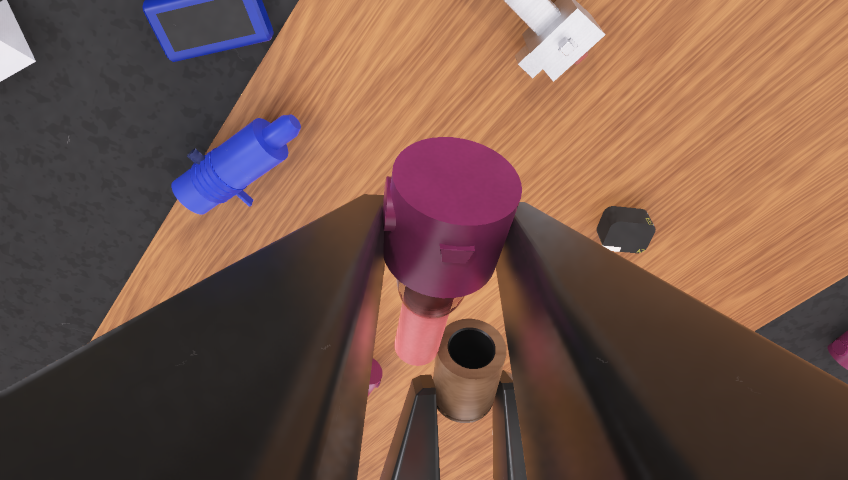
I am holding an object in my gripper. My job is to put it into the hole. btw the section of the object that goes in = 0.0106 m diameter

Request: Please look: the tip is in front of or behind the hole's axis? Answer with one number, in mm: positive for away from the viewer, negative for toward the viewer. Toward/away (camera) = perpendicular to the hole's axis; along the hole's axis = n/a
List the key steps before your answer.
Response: Tip at (416, 347), hole at (471, 347)
Gap along the axis ≈ 0.7 mm
Pushed straight in, it lands at (416, 348)
Its miss has a component of 8.5 px toward the viewer
Scale that way ≈ 3.57 px/mm
Offset = 8.5 / 3.57 = 2.4 mm
So: -2.4

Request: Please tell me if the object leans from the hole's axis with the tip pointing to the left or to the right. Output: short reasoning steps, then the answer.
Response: Tip at (416, 347)
50 mm back along its center line: (453, 196)
If it were straight, that would be at (424, 194)
The difference has a component of 28.1 px to the right
At about 5.66 px/mm, that's 28.1 / 5.66 = 5.0 mm
Its rear end leans asin(5.0 / 50) = 6° that way, so its tip points to the left
So: Left

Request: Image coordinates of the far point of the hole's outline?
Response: (473, 329)

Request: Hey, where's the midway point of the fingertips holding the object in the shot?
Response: (442, 228)

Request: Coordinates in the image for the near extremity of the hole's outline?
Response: (469, 367)

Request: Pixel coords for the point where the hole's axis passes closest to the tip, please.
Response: (471, 346)
